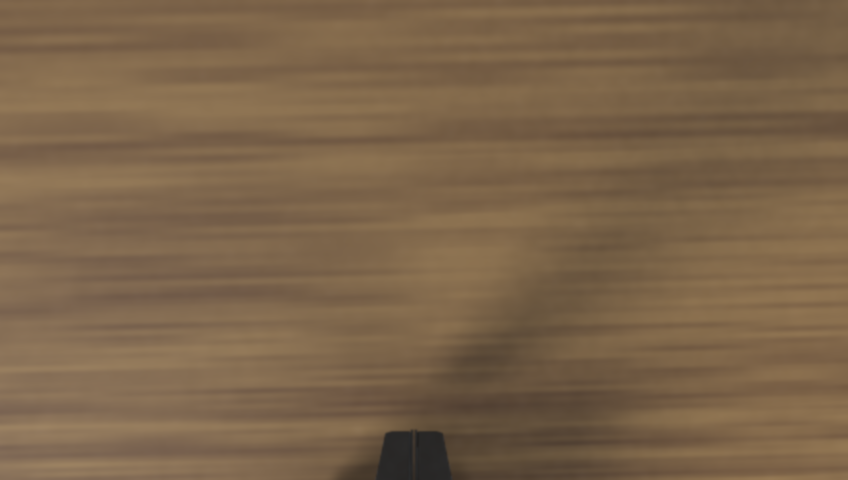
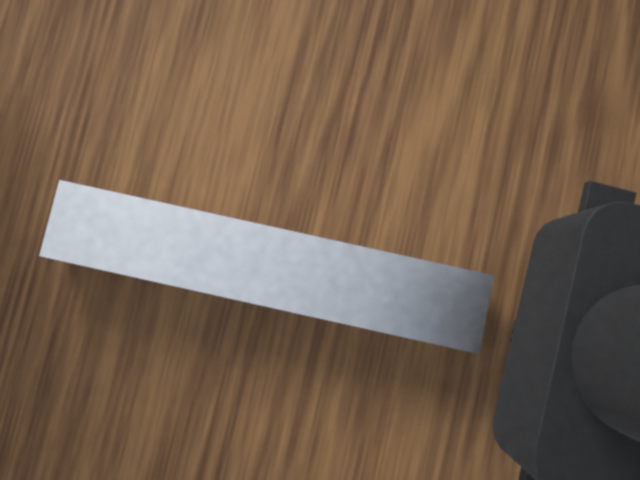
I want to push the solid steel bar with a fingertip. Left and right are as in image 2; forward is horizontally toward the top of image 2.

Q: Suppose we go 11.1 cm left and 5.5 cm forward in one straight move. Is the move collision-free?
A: No
